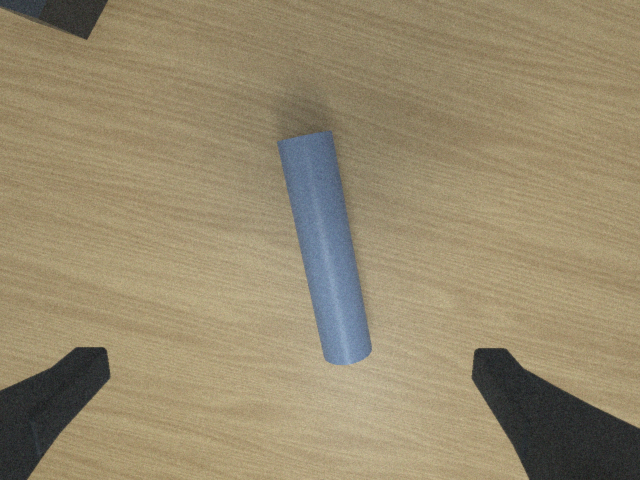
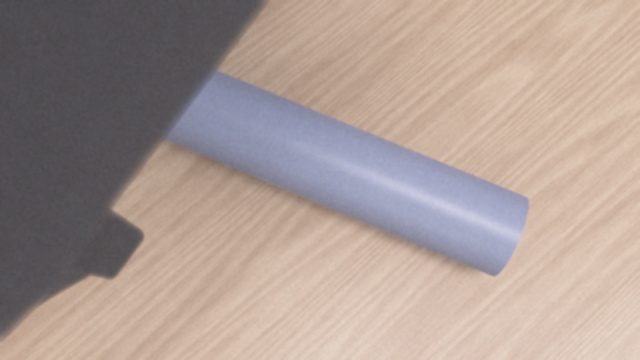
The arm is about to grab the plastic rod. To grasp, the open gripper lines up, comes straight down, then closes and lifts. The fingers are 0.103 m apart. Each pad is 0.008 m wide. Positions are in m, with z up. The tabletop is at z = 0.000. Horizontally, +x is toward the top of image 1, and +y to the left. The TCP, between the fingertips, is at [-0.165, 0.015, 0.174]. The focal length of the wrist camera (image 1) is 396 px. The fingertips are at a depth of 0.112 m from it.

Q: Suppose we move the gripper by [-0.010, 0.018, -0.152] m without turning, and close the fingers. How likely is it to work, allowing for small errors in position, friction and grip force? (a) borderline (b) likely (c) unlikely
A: a
